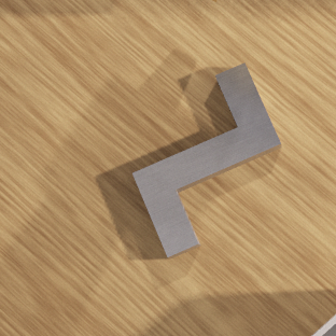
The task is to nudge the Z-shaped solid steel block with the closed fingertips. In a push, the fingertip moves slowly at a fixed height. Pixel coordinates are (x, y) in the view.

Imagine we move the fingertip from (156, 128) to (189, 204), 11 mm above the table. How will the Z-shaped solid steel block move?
It slides, and turns counterclockwise by about 35° (seen from above).
